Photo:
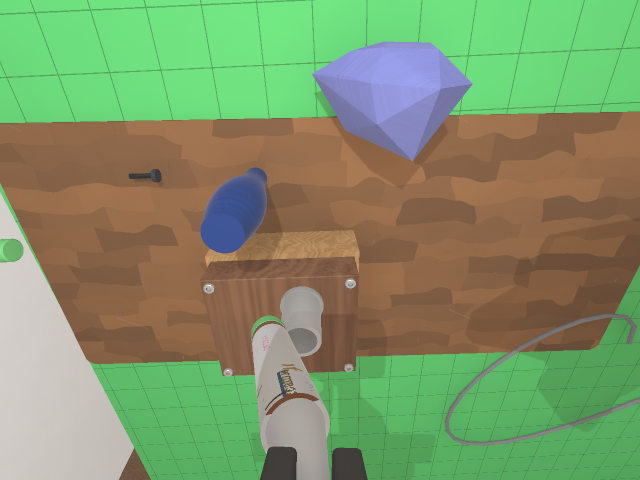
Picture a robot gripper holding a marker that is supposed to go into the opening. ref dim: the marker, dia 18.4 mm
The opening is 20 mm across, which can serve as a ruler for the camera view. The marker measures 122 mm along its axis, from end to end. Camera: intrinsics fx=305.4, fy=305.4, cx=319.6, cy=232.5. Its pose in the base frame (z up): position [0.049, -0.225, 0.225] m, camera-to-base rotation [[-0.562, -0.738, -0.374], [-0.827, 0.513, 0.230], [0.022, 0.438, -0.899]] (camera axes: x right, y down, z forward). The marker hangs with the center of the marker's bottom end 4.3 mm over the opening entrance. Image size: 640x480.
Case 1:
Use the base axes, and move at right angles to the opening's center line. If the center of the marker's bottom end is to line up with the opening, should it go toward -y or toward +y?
-y
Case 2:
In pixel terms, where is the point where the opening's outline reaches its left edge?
[282, 339]
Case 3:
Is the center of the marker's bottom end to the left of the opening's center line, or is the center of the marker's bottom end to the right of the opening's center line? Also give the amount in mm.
18.4 mm left
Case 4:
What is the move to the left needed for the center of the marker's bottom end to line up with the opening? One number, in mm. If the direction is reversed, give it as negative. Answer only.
-18.4
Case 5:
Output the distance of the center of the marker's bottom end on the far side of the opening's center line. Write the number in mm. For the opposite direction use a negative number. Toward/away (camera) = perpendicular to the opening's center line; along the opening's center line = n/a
-9.2
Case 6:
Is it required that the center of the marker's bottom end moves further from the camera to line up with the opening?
Yes
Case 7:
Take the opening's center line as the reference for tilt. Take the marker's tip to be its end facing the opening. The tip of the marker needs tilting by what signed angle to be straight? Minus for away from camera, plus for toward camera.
+29°
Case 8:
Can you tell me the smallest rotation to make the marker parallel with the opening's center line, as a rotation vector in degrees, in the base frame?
[-27, -15, 0]
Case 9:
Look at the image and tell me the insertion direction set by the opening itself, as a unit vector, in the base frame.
[0.00, 0.00, -1.00]
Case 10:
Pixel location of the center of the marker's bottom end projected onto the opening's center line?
[299, 346]
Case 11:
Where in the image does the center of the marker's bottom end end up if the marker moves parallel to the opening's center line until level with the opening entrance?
[269, 326]
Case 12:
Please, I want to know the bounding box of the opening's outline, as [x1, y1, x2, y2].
[282, 328, 317, 353]
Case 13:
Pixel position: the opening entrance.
[300, 341]
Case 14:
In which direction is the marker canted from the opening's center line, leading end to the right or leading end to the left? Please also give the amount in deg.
9 degrees left
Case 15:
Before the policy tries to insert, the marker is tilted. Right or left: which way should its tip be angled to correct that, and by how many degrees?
Right, 9 degrees
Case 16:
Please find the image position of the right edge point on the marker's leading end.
[283, 332]
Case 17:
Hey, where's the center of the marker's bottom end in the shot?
[268, 332]
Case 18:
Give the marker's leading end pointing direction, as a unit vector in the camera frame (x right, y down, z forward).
[-0.25, 0.03, 0.97]
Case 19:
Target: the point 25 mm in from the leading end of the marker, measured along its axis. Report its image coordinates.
[272, 347]
